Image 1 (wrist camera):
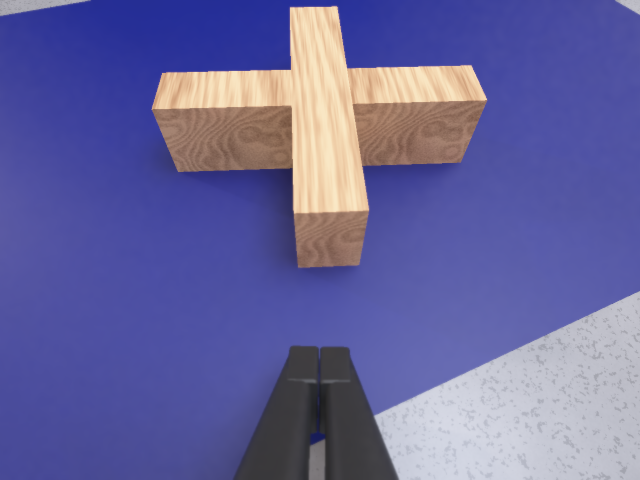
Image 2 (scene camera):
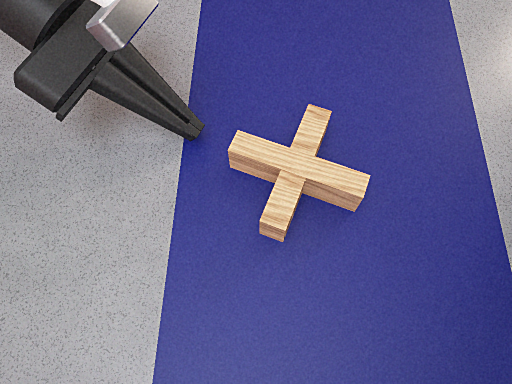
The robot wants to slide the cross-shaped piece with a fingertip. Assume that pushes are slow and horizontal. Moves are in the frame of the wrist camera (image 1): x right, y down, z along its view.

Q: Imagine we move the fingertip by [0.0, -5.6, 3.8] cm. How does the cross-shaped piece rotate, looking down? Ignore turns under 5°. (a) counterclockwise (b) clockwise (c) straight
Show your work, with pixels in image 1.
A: The push goes from [319, 370] to [319, 196].
In image 1, it goes mostly up.
The center of mass is at [320, 120]. Projected to the push's height, it's at [320, 129].
The push's line passes through the center of mass.
Pushing up, through the center of mass, slides it with almost no turn.
Answer: c
